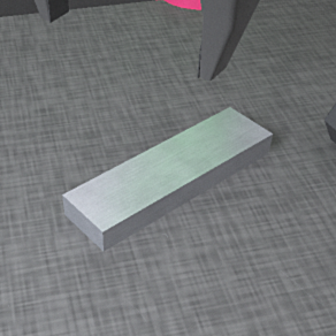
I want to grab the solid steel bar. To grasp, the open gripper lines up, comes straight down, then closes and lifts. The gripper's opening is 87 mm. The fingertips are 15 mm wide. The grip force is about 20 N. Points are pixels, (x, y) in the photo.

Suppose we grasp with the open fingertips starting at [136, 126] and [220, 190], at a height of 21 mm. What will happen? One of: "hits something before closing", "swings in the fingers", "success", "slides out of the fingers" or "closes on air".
closes on air
